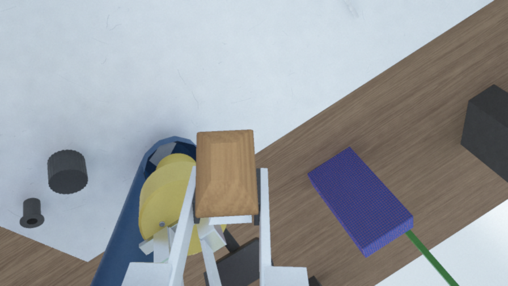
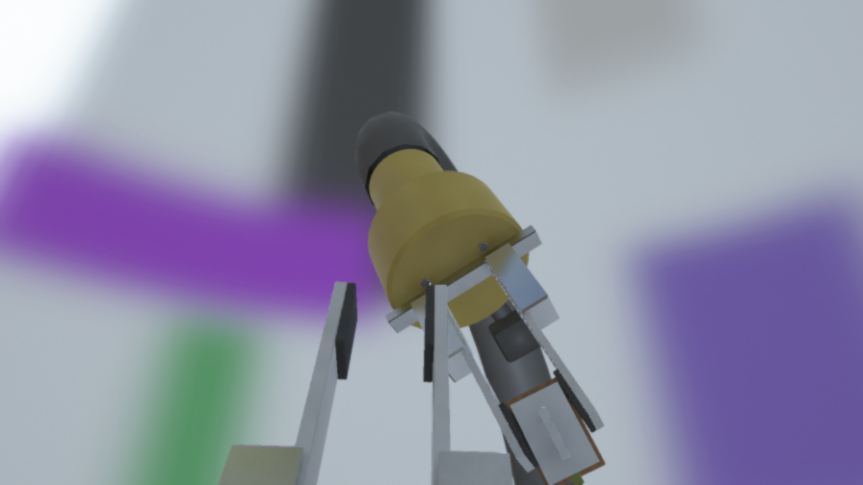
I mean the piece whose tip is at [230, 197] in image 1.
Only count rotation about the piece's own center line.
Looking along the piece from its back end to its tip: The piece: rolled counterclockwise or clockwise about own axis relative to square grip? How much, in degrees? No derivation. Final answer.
Counterclockwise, 5 deg

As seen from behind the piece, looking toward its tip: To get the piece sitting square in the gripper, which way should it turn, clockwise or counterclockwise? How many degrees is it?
Clockwise, 5 deg

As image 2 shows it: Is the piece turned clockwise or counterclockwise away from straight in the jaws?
Clockwise

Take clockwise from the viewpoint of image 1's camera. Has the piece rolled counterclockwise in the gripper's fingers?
Yes
